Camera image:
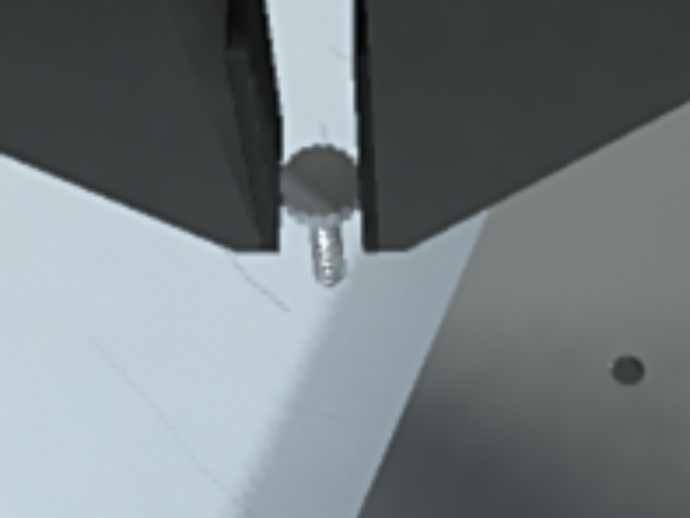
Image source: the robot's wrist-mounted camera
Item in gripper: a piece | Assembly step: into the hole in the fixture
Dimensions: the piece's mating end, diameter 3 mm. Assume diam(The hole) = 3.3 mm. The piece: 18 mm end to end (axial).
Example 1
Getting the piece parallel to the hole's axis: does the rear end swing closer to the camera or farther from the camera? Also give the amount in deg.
0°
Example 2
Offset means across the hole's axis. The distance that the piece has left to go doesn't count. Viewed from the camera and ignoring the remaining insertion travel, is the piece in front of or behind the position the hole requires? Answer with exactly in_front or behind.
behind
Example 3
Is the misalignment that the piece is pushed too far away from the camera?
Yes
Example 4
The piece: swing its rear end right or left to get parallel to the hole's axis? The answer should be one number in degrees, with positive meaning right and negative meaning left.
-2
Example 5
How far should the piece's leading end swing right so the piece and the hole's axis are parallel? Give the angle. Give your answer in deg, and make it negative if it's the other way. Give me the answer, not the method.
2
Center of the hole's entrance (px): (627, 370)
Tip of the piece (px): (329, 274)
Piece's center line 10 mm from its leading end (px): (324, 226)
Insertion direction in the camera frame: [0.07, 0.34, 0.94]
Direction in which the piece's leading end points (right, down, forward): [0.03, 0.34, 0.94]
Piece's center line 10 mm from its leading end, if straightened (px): (321, 226)
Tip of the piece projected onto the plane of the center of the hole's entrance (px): (338, 322)
